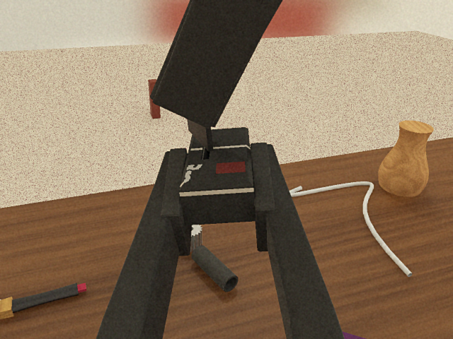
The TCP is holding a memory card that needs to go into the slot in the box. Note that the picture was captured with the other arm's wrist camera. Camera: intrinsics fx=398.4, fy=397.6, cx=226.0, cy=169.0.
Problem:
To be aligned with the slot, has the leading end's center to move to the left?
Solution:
no

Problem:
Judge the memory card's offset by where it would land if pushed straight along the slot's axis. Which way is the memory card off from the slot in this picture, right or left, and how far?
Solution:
Left, 2.3 mm

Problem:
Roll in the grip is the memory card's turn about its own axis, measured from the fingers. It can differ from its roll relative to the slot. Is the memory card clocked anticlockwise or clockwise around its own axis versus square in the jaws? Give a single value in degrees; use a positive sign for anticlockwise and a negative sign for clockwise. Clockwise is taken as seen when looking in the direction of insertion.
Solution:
24

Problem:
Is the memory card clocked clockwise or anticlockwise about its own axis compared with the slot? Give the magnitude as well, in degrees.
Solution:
anticlockwise, 24 deg

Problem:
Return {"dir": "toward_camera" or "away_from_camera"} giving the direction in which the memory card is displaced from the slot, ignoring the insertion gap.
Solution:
{"dir": "toward_camera"}

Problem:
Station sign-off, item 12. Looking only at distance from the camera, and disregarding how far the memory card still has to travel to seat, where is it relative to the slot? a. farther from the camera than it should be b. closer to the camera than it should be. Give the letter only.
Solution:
b

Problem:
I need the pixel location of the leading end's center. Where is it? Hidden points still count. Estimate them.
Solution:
(200, 140)

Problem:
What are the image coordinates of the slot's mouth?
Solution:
(206, 145)

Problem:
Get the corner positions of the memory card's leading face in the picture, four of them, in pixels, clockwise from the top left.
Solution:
(188, 131), (193, 129), (213, 150), (208, 151)

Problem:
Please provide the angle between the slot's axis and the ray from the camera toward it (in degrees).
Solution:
65 deg

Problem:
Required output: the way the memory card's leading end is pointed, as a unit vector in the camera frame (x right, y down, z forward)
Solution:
[0.08, 0.88, 0.47]

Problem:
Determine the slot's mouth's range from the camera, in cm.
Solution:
16.4 cm

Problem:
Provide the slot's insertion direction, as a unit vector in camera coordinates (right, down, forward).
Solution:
[0.08, 0.88, 0.47]

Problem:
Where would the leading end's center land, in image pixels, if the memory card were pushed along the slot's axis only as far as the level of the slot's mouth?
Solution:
(201, 147)

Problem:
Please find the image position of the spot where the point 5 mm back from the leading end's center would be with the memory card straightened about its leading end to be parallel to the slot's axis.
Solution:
(198, 128)

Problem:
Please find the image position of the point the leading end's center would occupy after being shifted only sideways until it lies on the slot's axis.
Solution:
(205, 137)
